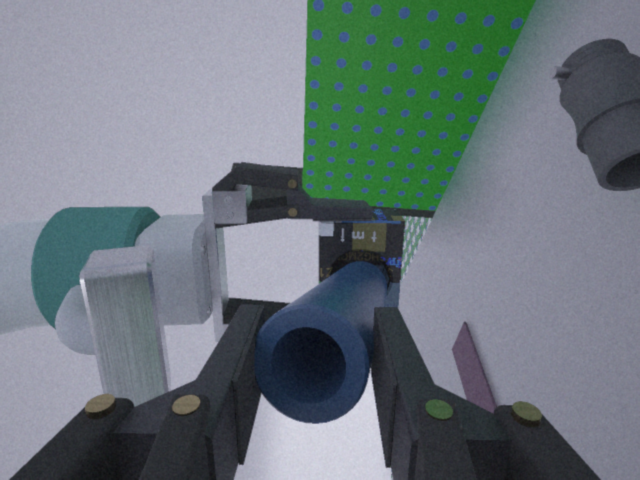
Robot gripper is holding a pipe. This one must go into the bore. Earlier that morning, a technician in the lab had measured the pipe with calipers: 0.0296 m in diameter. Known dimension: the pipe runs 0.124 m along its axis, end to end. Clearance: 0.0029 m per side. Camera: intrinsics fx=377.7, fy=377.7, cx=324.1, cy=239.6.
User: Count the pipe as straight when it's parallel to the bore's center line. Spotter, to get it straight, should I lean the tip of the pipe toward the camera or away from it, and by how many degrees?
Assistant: Toward the camera, 17.8°
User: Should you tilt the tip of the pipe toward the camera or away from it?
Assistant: toward
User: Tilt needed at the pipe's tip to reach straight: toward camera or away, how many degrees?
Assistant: Toward, 17.8°
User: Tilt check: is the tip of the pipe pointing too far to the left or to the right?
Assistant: right
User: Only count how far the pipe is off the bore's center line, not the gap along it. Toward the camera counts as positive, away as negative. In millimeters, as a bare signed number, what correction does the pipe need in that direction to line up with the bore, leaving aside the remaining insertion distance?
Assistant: 2.4
